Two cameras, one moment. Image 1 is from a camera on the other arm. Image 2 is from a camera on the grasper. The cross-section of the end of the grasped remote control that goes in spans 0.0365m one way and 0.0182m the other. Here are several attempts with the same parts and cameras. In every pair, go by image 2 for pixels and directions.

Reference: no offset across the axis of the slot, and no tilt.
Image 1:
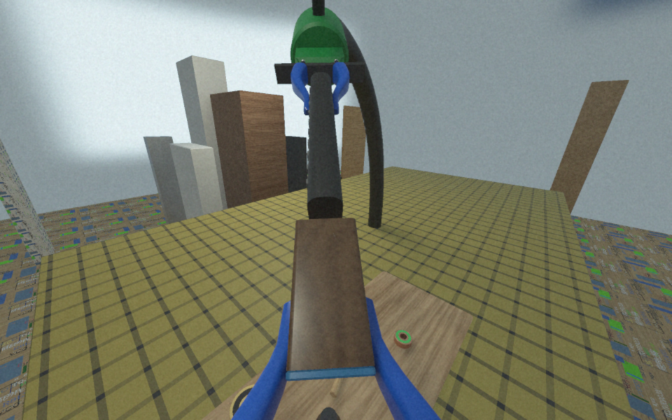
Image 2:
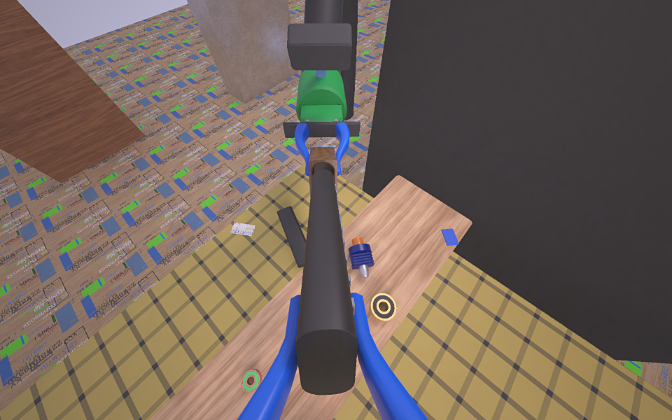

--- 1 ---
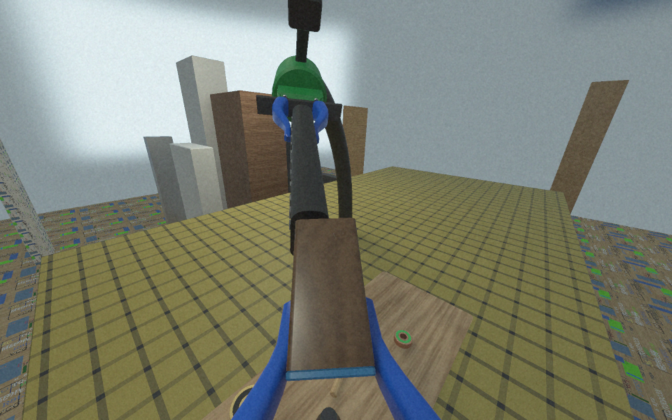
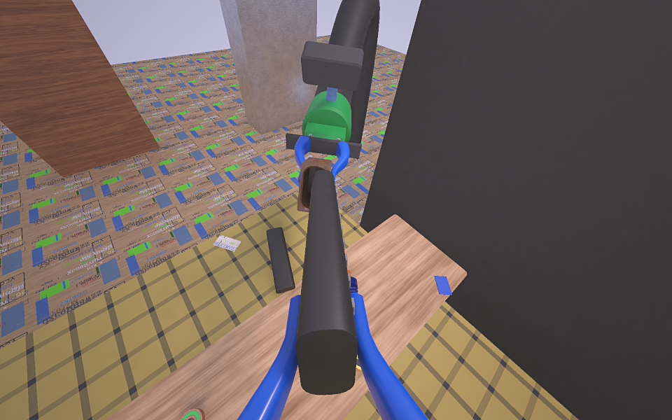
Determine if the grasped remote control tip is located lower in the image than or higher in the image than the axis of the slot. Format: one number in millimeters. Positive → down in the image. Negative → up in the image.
0.0

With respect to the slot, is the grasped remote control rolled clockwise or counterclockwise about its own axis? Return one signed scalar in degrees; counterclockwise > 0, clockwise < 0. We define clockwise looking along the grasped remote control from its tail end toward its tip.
9

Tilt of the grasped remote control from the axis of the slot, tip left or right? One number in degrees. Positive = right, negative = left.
-3
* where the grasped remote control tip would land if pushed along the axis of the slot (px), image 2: (323, 189)

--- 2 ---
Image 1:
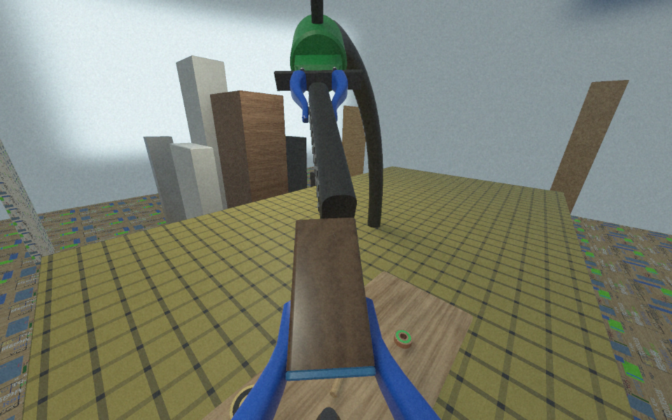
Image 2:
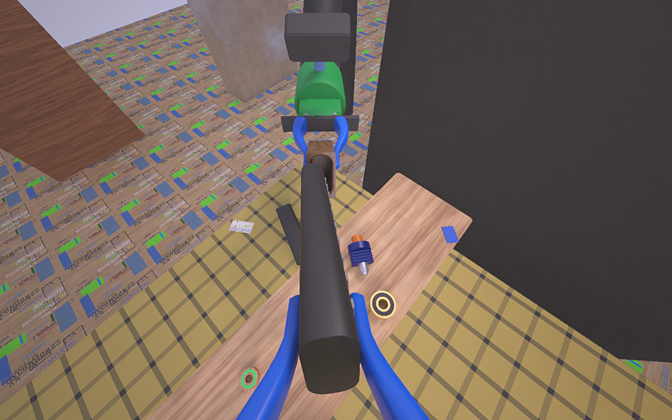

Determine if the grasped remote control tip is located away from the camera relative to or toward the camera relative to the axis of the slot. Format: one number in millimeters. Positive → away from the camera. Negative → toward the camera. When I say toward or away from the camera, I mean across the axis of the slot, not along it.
1.2

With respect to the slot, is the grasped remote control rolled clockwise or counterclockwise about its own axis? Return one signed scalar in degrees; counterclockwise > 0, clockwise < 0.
3

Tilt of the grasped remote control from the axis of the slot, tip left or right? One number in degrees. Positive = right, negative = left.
-4
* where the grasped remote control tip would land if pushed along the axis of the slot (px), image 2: (313, 177)

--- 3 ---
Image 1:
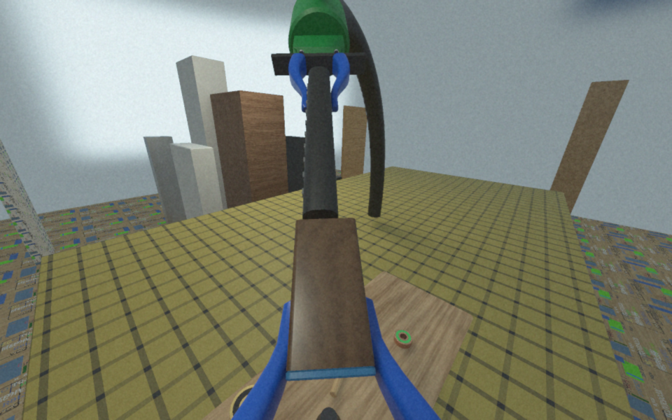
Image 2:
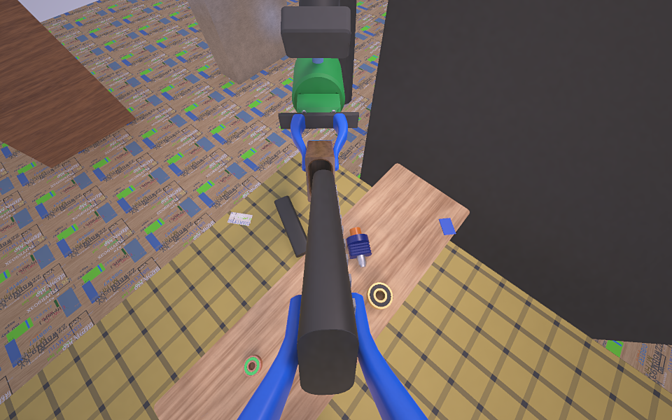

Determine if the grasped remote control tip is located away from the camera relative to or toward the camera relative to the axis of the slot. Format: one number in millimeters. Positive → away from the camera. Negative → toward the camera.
3.6

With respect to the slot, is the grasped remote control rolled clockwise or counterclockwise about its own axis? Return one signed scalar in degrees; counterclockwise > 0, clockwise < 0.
-2

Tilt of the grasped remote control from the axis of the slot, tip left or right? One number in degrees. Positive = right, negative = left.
1
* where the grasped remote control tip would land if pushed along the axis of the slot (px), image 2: (323, 184)
